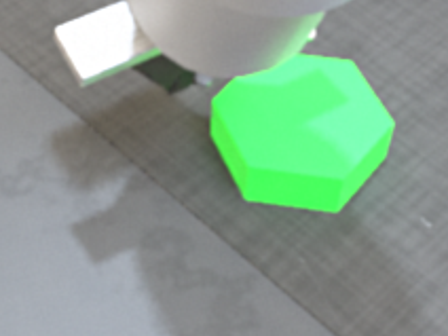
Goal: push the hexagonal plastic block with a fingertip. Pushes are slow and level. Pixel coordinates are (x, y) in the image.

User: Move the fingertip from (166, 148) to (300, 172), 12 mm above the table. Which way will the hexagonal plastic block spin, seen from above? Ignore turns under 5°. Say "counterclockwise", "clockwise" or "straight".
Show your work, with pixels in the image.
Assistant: In the image, it goes mostly right.
The center of mass is at (299, 128). Projected to the push's height, it's at (300, 122).
The push's line passes below the center of mass.
Pushing right, below the center of mass, turns it counterclockwise.
Answer: counterclockwise
